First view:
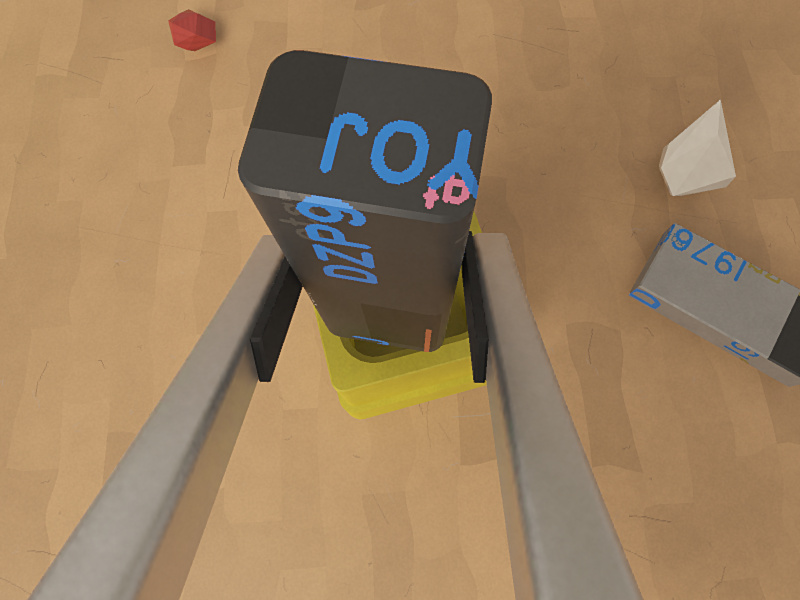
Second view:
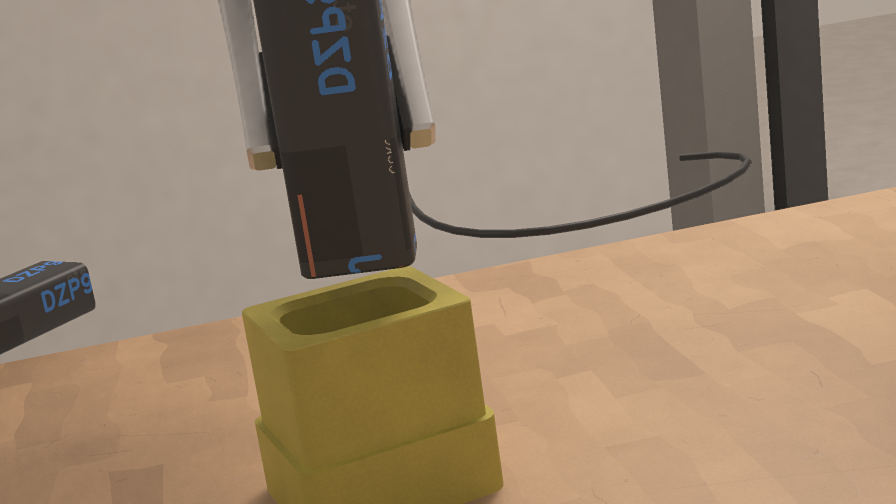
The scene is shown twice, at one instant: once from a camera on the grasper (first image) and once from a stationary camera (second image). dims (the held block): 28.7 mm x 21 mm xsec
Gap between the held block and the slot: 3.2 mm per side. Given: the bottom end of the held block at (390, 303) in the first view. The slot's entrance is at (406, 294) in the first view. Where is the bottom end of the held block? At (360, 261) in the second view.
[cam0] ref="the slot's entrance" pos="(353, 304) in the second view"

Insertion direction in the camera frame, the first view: [0.02, 0.30, 0.95]

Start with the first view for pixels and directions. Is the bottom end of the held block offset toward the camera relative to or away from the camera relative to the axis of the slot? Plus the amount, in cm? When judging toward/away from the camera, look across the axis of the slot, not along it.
Toward, 0.49 cm

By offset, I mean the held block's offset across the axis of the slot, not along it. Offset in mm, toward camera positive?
4.9 mm
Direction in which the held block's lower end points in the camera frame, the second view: [0.13, 0.95, 0.28]
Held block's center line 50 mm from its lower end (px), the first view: (377, 209)

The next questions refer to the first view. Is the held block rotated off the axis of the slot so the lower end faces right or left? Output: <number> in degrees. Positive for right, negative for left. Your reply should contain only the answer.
0
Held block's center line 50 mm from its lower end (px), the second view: (329, 66)
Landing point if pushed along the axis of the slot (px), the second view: (366, 295)

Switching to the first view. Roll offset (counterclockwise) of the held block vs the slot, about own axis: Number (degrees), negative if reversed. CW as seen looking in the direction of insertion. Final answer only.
-26

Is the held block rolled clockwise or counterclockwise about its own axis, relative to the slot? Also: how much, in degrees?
Clockwise, 26°
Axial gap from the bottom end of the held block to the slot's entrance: 0.90 cm
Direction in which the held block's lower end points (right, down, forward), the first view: [0.02, 0.30, 0.95]
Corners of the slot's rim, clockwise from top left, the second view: (270, 308), (396, 275), (438, 299), (304, 336)
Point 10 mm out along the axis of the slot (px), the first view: (406, 281)
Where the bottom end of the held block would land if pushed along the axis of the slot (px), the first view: (391, 313)

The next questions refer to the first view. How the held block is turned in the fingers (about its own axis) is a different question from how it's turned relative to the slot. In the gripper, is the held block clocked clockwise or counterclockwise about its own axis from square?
Clockwise
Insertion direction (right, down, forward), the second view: [0.13, 0.95, 0.28]

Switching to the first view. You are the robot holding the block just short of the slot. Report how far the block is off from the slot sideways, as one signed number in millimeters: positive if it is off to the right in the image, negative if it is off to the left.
-4.3 mm

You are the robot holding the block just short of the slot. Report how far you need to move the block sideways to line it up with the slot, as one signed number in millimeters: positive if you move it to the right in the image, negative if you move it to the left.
+4.3 mm
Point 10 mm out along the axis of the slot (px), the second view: (346, 266)
